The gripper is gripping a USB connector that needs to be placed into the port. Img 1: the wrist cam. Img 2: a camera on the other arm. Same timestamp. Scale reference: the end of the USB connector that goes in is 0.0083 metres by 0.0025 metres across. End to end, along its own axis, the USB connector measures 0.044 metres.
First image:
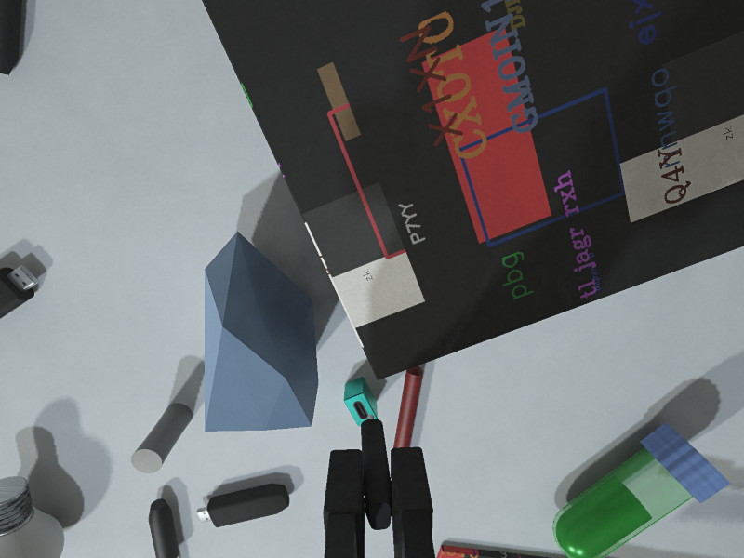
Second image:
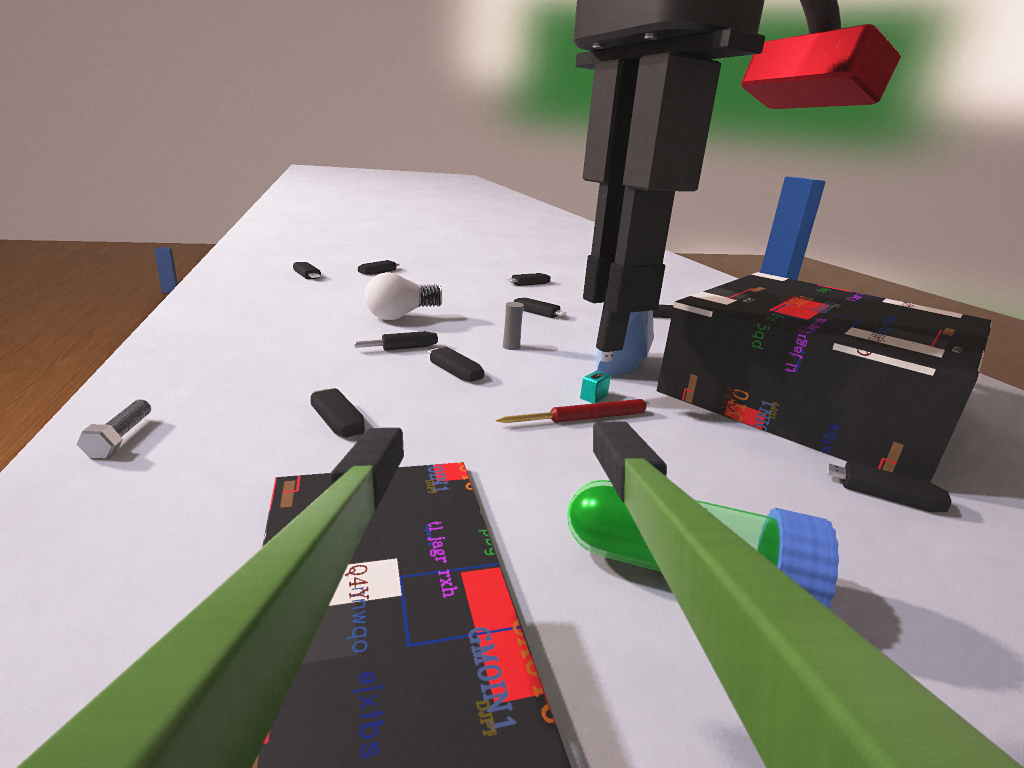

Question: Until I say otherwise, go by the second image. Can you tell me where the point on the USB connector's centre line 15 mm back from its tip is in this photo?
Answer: (611, 334)

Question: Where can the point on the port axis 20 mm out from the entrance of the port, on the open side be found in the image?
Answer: (602, 341)

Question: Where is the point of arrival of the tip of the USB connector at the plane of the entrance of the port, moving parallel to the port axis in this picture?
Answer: (603, 378)

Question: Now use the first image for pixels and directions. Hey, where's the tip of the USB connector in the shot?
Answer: (370, 422)

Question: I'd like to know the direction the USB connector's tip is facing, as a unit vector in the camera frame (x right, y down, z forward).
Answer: [-0.07, -0.31, 0.95]

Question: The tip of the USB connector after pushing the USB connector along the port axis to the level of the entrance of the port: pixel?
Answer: (370, 406)

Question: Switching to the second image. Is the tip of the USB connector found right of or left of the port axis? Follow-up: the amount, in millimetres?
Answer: 4 mm right

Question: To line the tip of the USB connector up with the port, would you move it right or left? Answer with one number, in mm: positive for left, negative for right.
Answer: 4

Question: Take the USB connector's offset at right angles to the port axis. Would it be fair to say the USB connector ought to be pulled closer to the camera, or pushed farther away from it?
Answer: pushed

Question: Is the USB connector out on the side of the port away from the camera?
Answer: No

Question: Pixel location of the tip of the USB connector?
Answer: (606, 360)

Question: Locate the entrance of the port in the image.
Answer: (597, 375)

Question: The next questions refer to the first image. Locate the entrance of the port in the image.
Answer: (360, 410)

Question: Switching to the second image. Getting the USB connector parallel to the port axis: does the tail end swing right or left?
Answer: left

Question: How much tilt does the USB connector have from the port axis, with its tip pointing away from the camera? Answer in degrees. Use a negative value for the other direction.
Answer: 1

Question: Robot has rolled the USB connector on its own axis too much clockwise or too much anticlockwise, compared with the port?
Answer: clockwise

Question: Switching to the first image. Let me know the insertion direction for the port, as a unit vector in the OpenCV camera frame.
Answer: [-0.04, -0.33, 0.94]

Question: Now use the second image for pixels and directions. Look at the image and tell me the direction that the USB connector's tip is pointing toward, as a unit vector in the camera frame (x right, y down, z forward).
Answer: [-0.10, 0.90, 0.43]

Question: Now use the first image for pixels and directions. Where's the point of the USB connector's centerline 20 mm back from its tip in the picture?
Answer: (374, 458)

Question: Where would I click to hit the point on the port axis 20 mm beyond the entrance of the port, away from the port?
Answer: (360, 442)
